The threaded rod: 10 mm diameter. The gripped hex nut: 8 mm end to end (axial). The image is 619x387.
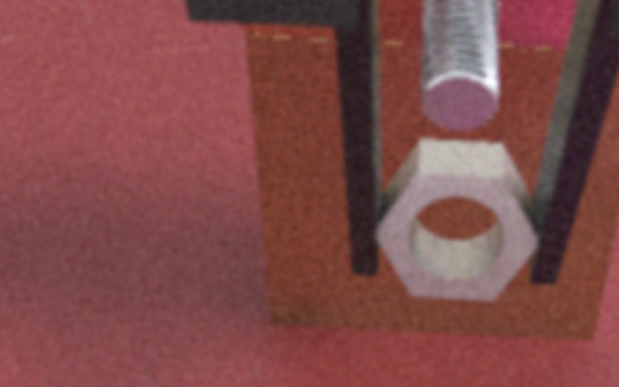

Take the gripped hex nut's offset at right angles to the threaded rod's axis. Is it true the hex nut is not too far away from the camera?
No
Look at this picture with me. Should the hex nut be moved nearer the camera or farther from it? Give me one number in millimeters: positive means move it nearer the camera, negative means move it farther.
+1 mm
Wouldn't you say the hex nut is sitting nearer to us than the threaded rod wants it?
No
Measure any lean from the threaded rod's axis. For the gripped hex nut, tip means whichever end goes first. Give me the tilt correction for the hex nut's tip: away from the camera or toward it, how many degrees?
Toward the camera, 18.8°
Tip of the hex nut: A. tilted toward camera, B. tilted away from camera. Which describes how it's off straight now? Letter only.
B
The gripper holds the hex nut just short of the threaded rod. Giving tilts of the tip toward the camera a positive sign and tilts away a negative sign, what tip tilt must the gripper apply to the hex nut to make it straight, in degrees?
+18.8°
